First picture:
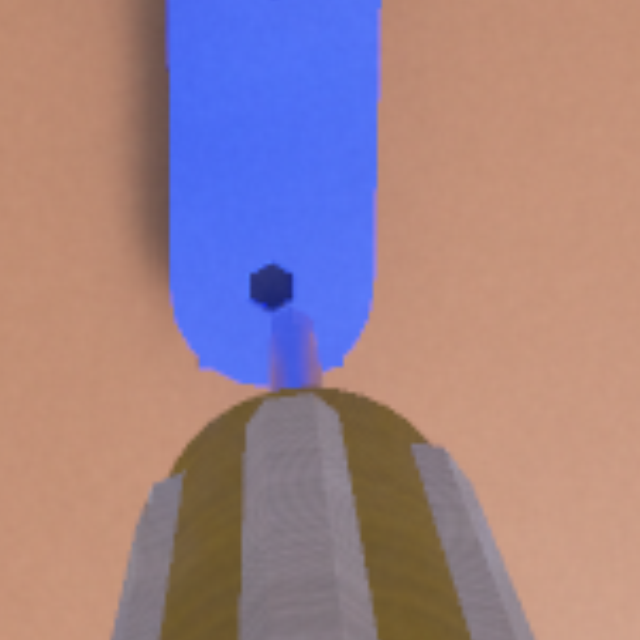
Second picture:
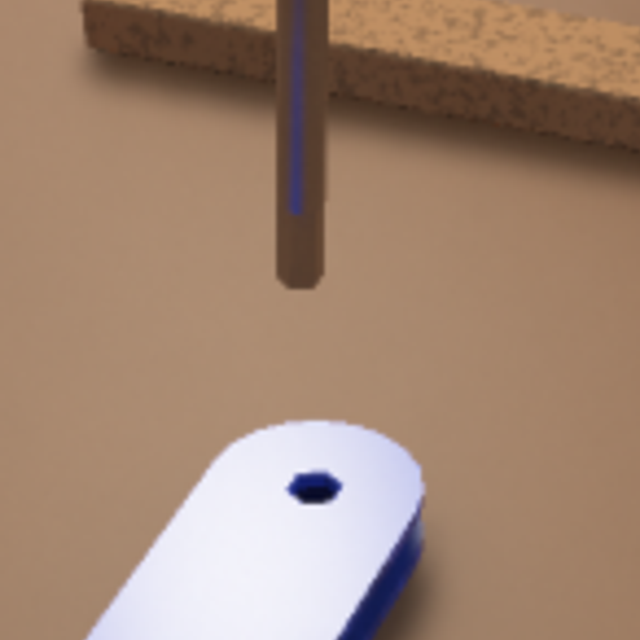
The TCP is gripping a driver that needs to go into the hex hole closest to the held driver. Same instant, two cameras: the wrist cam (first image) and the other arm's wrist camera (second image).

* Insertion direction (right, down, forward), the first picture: [-0.07, -0.23, 0.97]
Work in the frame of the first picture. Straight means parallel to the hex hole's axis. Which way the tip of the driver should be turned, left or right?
It should be turned to the left.
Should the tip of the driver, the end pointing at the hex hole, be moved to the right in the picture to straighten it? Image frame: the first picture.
No
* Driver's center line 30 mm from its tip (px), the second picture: (302, 28)
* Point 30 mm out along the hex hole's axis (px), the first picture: (292, 343)
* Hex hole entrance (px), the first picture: (271, 287)
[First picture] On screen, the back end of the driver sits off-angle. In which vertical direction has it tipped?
Up
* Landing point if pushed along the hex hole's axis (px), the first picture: (270, 276)
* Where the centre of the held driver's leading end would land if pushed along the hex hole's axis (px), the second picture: (310, 494)
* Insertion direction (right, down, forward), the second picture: [-0.03, 0.69, 0.73]
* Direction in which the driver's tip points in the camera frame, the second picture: [-0.08, 0.65, 0.76]
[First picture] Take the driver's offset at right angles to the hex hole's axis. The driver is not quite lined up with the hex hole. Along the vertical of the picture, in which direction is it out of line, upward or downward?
Upward
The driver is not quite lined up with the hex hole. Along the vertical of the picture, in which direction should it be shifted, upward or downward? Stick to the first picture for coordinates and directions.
Downward
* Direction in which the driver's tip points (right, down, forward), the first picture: [0.00, -0.20, 0.98]
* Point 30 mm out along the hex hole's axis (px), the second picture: (303, 265)
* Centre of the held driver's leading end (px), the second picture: (299, 278)
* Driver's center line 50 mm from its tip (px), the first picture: (301, 453)
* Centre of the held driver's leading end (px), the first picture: (291, 329)
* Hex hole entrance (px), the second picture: (314, 487)
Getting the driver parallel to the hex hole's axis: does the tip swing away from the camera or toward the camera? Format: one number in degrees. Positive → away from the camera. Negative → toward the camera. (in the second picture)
-3.0
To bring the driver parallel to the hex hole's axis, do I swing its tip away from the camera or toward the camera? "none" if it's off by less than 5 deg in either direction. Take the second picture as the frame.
none
